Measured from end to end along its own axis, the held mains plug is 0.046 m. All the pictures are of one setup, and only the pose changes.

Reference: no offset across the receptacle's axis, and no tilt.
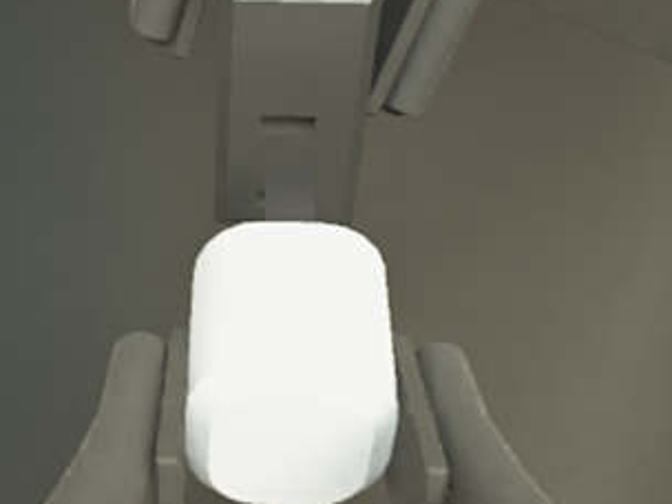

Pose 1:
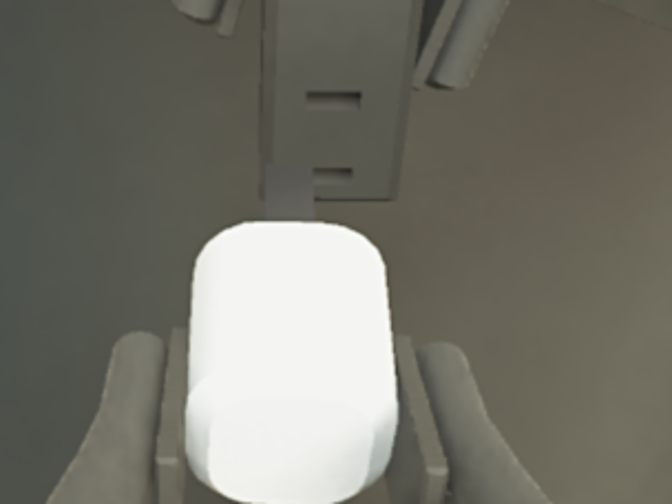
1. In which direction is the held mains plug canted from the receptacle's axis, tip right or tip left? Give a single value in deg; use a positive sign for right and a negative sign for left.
0
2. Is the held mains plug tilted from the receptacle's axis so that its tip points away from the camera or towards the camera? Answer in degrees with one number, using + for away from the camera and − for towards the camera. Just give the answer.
0
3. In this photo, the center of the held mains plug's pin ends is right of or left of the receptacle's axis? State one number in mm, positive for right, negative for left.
-6.7

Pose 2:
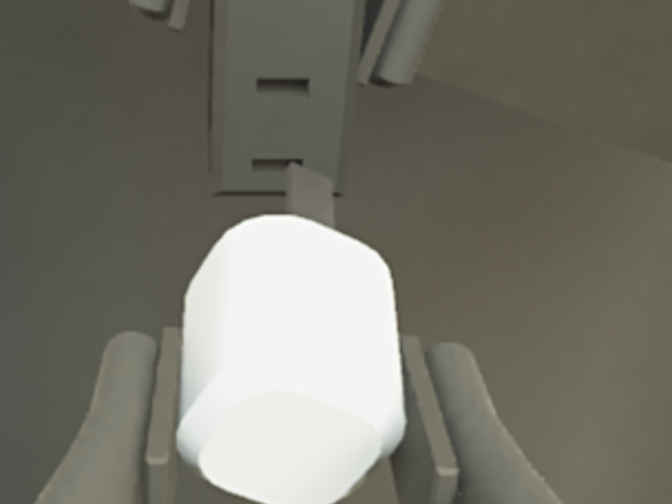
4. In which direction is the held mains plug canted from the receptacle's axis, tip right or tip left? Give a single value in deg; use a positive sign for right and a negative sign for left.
4
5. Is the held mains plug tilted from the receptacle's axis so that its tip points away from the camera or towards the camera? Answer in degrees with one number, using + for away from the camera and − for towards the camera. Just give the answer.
-7
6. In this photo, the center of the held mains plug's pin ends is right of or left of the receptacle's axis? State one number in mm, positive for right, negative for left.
-0.5

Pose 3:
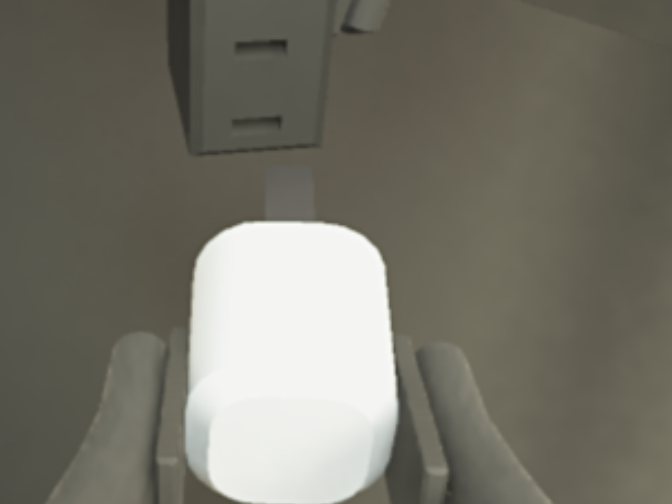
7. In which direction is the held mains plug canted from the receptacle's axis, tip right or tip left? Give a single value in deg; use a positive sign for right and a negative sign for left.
10
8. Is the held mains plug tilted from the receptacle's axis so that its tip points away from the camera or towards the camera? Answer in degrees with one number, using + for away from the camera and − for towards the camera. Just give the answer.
3
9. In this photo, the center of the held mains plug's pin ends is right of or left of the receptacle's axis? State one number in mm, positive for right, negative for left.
-1.4

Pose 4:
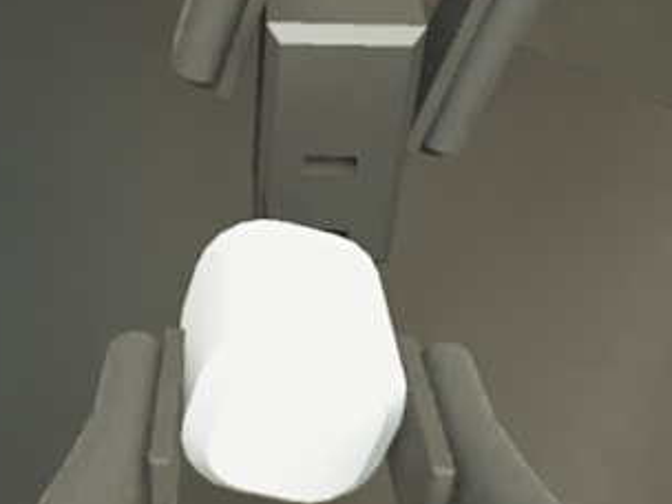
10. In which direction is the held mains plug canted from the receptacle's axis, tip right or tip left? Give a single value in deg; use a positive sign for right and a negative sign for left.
-3
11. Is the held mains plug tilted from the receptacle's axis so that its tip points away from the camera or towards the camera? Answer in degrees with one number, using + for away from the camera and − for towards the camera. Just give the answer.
7
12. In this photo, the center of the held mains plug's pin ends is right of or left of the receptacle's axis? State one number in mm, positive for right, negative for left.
-8.2

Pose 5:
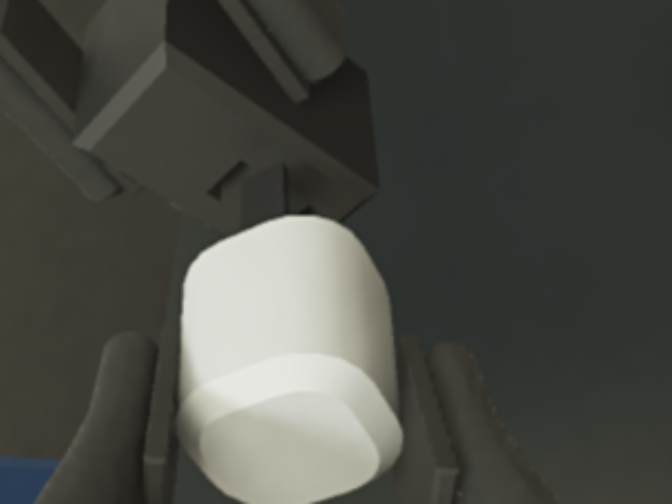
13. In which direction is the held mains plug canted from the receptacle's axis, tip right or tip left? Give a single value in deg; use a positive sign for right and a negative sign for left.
1
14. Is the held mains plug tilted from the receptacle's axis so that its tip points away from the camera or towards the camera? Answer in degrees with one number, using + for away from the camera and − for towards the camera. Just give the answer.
5
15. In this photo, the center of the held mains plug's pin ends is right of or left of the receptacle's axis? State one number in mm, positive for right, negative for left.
2.9

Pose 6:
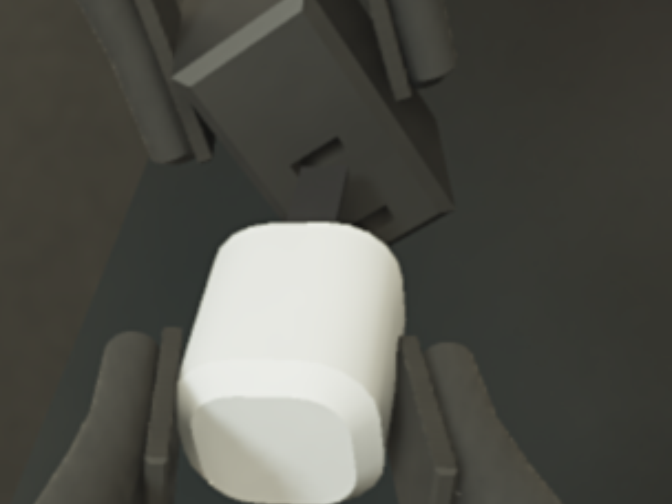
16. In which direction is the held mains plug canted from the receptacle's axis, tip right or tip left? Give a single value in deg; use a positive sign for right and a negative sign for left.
10
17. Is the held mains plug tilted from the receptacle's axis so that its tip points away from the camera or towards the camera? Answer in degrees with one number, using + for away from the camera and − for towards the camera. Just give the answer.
-6
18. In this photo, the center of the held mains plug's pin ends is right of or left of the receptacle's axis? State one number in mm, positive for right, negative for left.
-2.0

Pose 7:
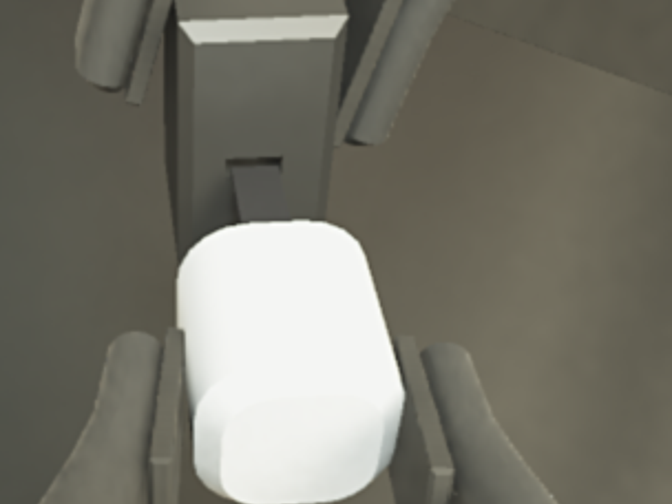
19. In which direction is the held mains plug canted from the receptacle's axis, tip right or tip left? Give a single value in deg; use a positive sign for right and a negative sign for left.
0
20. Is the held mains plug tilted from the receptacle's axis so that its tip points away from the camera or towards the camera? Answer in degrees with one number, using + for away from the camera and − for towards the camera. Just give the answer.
0
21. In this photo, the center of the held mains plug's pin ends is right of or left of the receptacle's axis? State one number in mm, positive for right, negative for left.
-0.1
